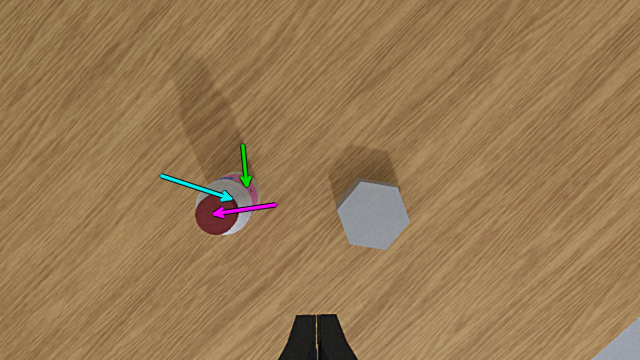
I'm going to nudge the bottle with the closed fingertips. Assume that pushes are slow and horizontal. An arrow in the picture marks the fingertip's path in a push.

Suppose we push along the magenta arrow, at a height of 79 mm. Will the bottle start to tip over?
Yes.
